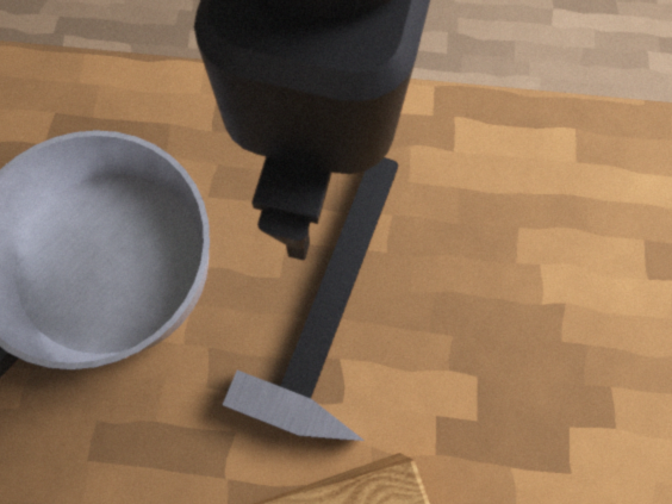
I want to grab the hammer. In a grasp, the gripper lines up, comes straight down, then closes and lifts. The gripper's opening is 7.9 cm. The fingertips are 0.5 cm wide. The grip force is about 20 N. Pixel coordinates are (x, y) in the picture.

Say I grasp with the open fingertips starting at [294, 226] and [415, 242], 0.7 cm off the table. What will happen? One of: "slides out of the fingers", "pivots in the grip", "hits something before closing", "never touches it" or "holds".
pivots in the grip
